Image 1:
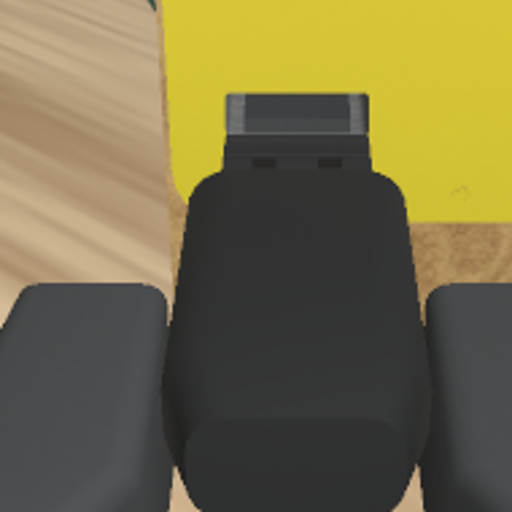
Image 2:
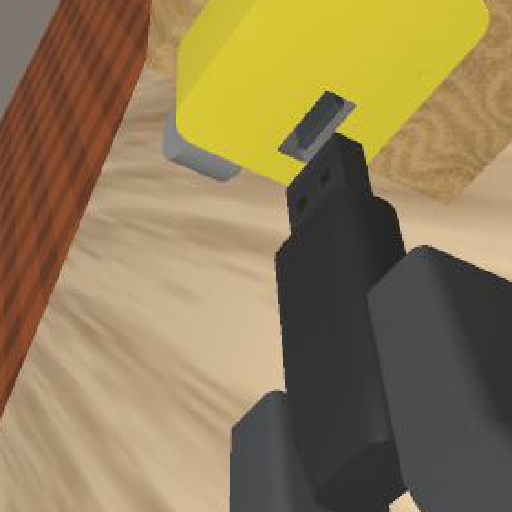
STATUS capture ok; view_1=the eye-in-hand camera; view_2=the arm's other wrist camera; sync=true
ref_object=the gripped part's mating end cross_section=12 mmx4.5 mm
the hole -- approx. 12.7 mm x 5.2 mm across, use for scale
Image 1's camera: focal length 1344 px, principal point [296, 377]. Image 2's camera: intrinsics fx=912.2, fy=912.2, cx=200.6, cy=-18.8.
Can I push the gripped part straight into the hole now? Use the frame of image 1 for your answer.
Yes. It's lined up and straight, so guide it straight in.
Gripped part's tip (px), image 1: [297, 158]
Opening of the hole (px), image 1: [297, 120]
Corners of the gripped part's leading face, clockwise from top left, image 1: [225, 133], [369, 133], [367, 182], [226, 182]
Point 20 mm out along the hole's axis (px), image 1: [297, 226]
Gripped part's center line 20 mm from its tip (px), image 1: [296, 277]
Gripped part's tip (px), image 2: [323, 166]
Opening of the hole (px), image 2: [316, 128]
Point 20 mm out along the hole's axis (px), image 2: [333, 236]
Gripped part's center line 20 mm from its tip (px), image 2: [342, 287]
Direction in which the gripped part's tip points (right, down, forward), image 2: [0.00, -0.53, 0.85]
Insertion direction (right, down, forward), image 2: [0.00, -0.52, 0.85]
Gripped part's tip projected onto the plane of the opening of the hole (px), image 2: [316, 128]
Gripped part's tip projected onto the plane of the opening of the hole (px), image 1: [297, 121]
